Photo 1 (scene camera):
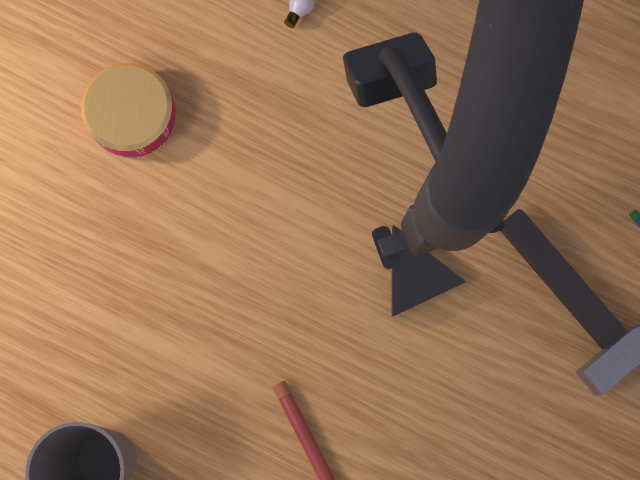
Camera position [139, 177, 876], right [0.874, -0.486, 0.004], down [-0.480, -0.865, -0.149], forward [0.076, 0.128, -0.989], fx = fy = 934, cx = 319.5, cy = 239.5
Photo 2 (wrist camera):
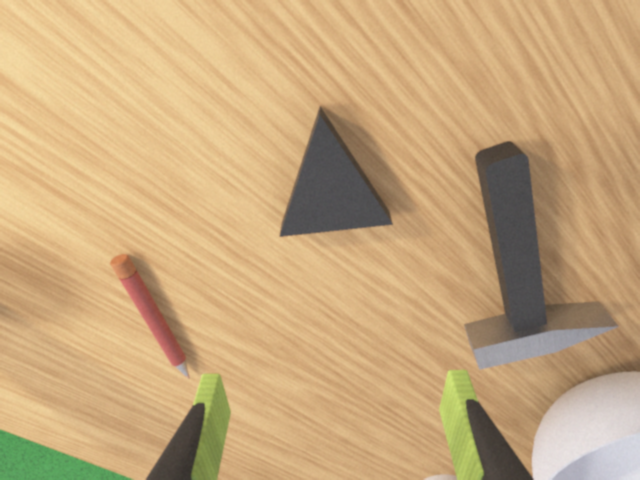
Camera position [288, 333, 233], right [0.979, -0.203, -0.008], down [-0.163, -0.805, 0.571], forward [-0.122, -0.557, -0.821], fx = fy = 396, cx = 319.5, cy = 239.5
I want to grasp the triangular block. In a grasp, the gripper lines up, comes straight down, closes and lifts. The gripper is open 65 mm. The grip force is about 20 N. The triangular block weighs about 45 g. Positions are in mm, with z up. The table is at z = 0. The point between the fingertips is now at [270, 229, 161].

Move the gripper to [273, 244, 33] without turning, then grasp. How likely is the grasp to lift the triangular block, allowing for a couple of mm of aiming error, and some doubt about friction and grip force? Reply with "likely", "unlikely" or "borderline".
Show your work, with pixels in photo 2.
Open fingertips: [269, 168] and [388, 164]
Their height above the table: 33 mm
Way in: clear.
Between the pads: nothing. They close 16 mm short of it.
Answer: unlikely

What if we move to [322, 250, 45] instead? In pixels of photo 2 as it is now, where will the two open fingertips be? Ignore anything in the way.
[358, 148] and [490, 145]

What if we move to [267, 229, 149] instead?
[225, 360] and [423, 357]
